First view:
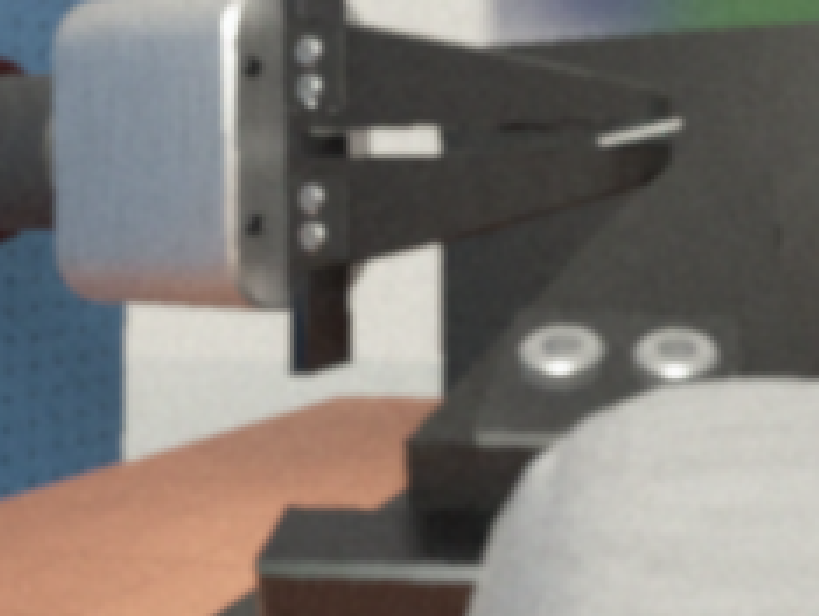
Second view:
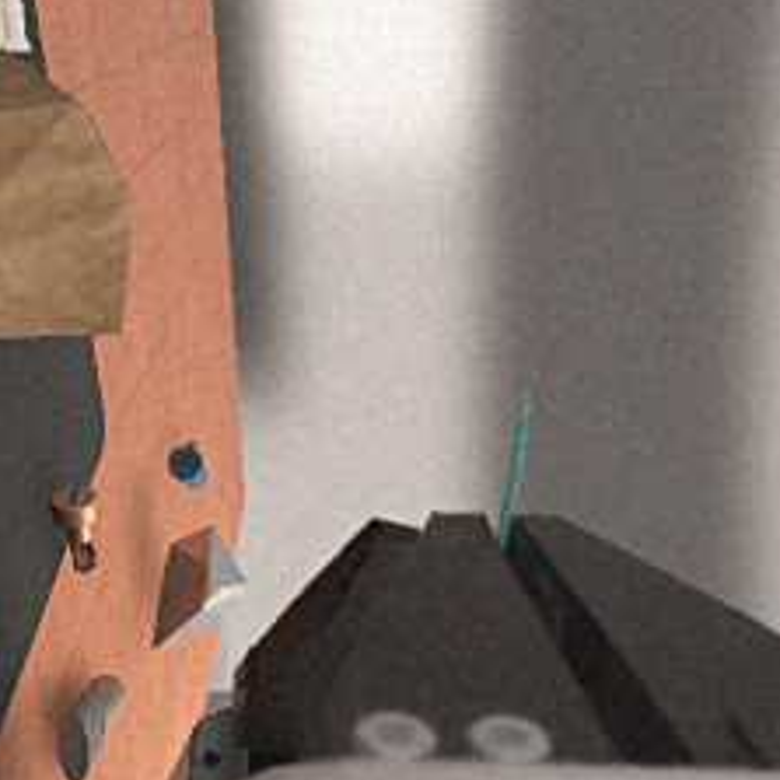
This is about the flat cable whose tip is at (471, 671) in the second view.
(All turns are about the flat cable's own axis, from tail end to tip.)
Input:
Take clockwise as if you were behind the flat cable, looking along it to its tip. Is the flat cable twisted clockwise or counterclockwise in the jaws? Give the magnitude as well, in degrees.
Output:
Clockwise, 12°
